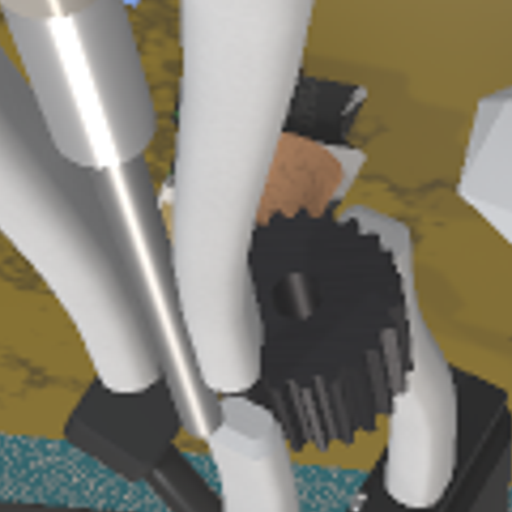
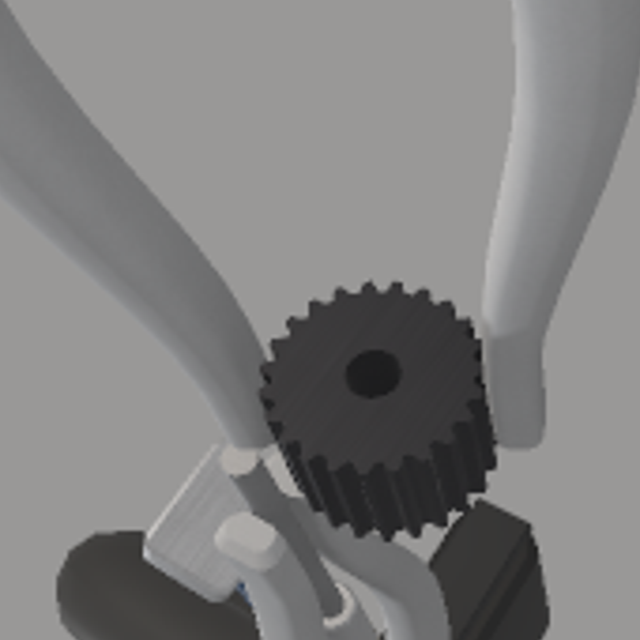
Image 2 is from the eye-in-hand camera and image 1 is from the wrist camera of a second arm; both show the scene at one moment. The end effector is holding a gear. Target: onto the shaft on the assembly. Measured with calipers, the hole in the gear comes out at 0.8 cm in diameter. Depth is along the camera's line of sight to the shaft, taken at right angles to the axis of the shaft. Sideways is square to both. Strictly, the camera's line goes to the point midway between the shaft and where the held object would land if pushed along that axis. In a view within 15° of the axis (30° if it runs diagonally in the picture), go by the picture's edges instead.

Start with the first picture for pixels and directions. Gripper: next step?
Tilt the gear's back end 2.6 degrees left, pivoting on its leading end. Move the gear 17.4 mm left and 17.6 mm towards the camera. Then push it straight on.
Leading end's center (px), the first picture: (296, 295)
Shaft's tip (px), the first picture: (202, 418)
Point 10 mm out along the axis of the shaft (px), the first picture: (212, 447)
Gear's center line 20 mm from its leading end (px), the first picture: (314, 360)
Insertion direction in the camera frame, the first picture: [0.00, -0.42, -0.91]
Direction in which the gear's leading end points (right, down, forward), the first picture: [-0.05, -0.44, -0.90]
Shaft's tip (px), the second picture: (239, 458)
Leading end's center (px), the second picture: (395, 447)
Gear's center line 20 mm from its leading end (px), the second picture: (374, 377)
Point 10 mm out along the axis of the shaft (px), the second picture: (220, 428)
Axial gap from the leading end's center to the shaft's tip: 2.7 mm
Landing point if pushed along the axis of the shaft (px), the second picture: (398, 455)
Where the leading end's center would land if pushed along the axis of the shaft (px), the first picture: (295, 286)
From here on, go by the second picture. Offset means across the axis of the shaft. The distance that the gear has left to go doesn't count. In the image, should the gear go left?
Yes
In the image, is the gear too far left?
No
